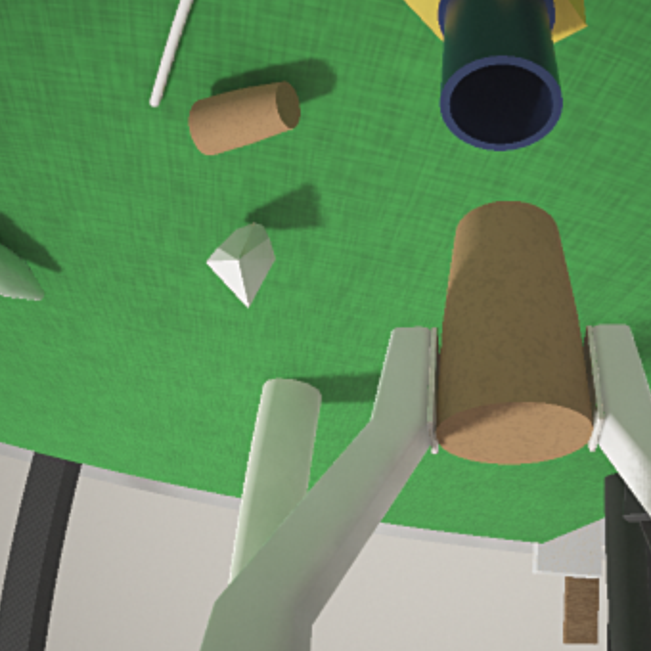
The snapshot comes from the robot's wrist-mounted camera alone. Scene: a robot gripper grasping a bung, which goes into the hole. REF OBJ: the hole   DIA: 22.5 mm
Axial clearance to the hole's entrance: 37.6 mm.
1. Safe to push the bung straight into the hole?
Yes. It's lined up and straight, so push it straight in.
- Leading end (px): [507, 235]
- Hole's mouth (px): [501, 106]
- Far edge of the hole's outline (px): [503, 144]
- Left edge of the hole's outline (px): [449, 108]
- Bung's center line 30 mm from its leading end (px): [512, 386]
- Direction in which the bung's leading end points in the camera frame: [0.00, -0.87, 0.50]
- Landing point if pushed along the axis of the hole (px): [501, 106]
